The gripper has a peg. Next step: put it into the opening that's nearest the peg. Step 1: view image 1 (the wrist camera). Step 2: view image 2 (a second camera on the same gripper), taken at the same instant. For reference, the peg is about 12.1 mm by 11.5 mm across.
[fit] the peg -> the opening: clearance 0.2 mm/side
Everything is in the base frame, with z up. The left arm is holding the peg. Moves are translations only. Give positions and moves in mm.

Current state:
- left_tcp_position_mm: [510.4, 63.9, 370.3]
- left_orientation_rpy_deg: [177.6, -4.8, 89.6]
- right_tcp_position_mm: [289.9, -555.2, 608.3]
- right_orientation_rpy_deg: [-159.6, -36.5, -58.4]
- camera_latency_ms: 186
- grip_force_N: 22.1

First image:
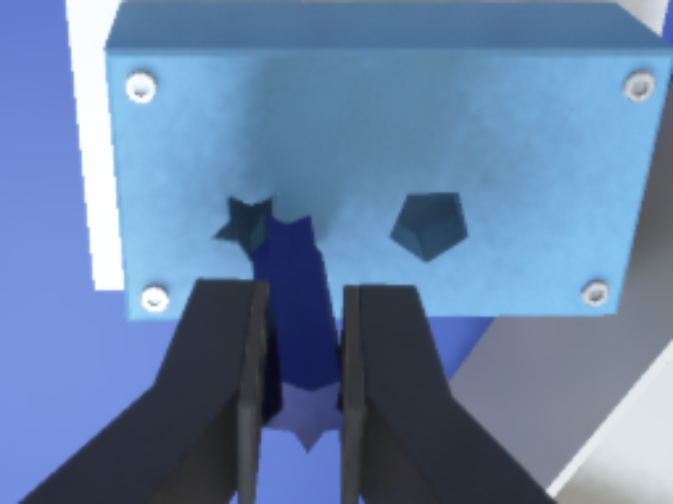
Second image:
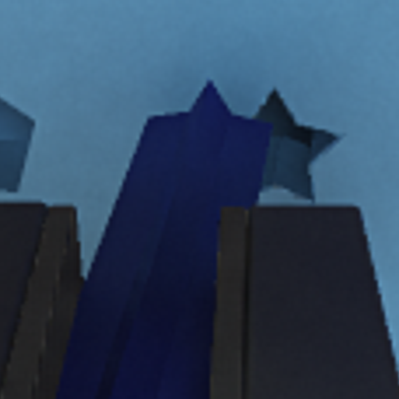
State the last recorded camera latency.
186 ms
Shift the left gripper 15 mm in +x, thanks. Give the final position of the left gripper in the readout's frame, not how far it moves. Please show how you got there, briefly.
Now at [510.4, 63.9, 370.3]
Move by [15.0, 0.0, 0.0]
x: 510.4 + 15.0 = 525.4
y: 63.9 + 0.0 = 63.9
z: 370.3 + 0.0 = 370.3
Final answer: [525.4, 63.9, 370.3]
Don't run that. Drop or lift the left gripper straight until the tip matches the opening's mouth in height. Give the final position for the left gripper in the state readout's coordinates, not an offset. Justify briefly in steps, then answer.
Now at [510.4, 63.9, 370.3]
Move by [0.0, 0.0, -1.8]
x: 510.4 + 0.0 = 510.4
y: 63.9 + 0.0 = 63.9
z: 370.3 - 1.8 = 368.5
Final answer: [510.4, 63.9, 368.5]
